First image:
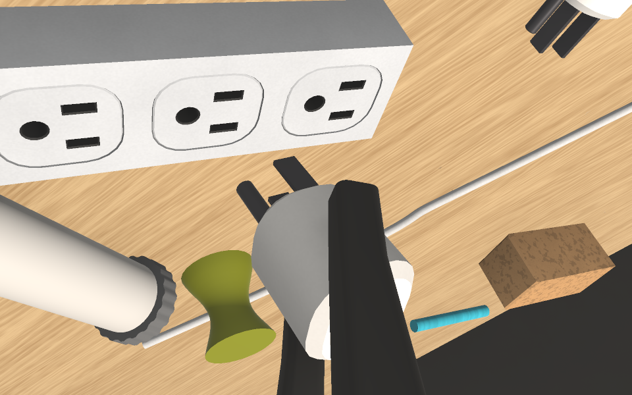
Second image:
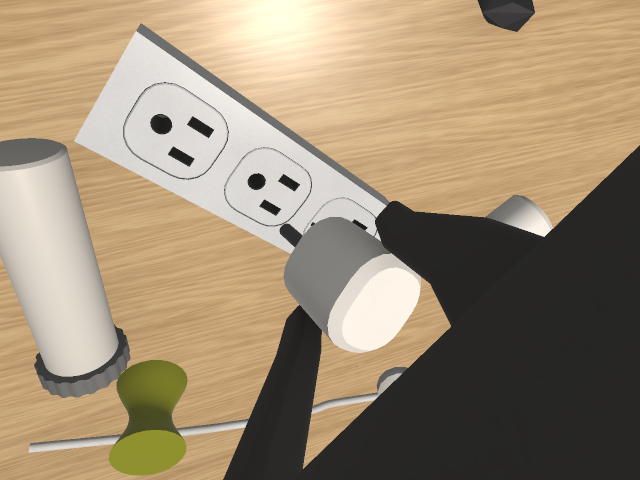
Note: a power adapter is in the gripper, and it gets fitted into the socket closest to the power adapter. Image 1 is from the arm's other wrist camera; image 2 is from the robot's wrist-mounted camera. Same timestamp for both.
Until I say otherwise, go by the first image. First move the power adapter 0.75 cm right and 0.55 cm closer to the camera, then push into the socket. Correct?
No. That move goes the wrong way. Tilt the power adapter's tail end 11° left and 9° farther from the camera, pivoting on its leading end. Move the power adapter 0.75 cm left and 0.55 cm closer to the camera. Then slide it straight in.
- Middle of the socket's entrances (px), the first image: [208, 114]
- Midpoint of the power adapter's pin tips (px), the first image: [263, 181]
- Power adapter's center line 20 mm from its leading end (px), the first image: [299, 229]
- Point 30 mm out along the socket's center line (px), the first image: [238, 197]
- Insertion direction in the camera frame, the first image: [-0.35, -0.79, 0.51]
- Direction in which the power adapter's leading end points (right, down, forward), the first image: [-0.50, -0.61, 0.61]
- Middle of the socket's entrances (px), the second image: [269, 189]
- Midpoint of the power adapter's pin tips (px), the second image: [297, 235]
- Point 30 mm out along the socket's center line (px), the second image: [284, 227]
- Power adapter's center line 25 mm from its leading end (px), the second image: [333, 267]
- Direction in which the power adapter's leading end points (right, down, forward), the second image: [-0.48, -0.40, 0.78]
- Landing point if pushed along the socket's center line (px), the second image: [283, 204]
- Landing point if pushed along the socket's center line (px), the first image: [237, 117]
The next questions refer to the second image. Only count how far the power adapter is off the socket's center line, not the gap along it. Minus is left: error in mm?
2.8 mm
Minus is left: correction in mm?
-2.8 mm
